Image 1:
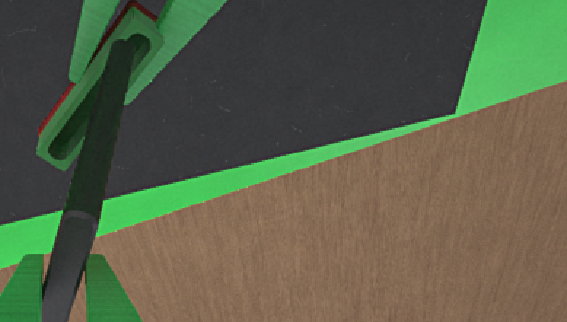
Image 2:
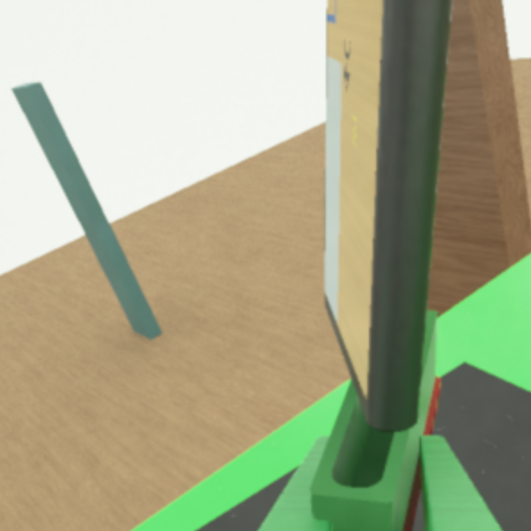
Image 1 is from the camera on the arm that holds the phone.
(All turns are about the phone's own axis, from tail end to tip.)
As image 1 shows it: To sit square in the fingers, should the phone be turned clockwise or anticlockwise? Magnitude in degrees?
Anticlockwise, 12°
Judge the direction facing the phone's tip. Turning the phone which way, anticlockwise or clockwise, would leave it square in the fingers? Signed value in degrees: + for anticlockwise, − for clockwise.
-12
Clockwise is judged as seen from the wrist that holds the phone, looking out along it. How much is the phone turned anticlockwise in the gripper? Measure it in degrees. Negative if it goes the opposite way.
-12
